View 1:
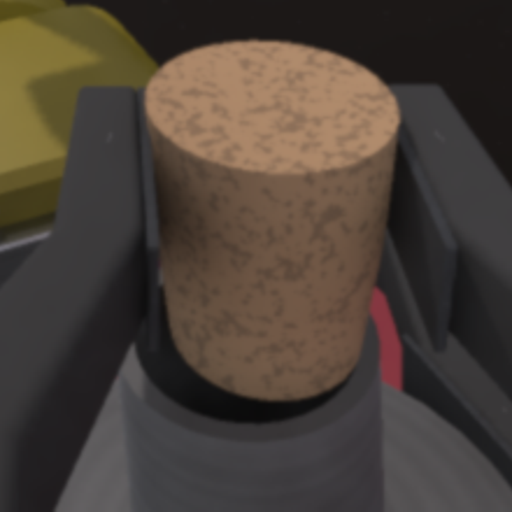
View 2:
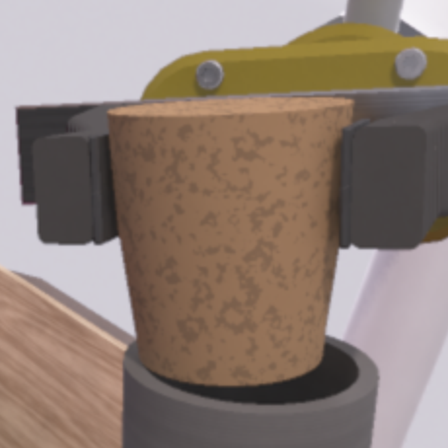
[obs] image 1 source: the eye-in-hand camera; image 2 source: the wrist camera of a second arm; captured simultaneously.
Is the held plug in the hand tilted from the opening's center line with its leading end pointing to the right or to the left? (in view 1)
Left
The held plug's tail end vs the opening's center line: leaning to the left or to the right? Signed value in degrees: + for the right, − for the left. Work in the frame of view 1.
4
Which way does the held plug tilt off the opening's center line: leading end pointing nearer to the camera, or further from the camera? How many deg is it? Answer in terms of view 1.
0°
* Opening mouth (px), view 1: (244, 333)
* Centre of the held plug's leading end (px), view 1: (264, 324)
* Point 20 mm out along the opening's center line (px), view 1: (235, 176)
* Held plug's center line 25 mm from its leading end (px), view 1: (268, 127)
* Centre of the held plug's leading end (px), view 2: (229, 352)
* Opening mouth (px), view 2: (248, 360)
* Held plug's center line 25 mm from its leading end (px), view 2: (227, 136)
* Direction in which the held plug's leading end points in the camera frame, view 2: [0.05, 0.96, 0.29]
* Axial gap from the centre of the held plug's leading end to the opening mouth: 0.8 mm
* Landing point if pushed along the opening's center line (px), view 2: (228, 358)
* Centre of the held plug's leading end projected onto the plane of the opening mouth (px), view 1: (264, 330)
